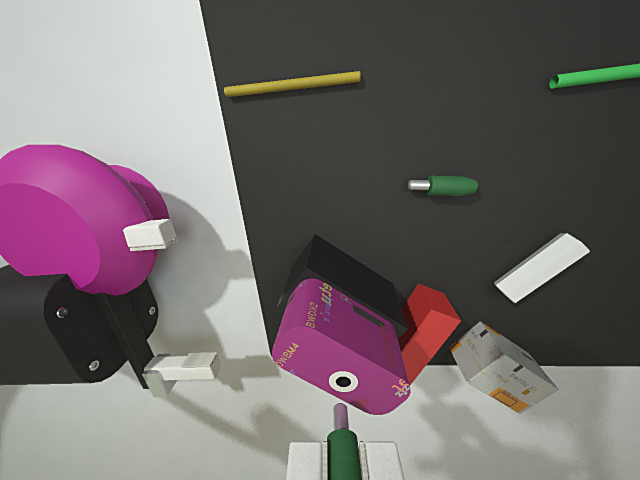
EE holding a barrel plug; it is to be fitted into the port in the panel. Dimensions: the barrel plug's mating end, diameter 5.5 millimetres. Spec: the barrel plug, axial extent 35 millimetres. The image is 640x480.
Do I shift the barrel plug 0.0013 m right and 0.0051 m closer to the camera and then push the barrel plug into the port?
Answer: Not yet. Tilt the barrel plug's rear end 4 deg left, pivoting on its tip. Then make that move, and slide it straight in.
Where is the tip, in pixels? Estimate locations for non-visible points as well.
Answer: (340, 406)
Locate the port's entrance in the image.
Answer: (343, 381)
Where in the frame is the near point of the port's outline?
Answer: (343, 376)
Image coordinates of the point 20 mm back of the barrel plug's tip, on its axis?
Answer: (344, 471)
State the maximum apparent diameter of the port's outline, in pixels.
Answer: 16 px
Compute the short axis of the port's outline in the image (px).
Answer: 11 px
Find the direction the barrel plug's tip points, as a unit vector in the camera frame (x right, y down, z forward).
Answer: [0.00, -0.37, 0.93]
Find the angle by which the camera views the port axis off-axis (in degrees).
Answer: 53 deg
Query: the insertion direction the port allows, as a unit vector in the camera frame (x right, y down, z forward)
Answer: [0.07, -0.37, 0.93]
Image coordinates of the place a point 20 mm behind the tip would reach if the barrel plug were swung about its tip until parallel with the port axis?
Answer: (339, 471)
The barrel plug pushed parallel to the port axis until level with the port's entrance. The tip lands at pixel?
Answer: (340, 390)
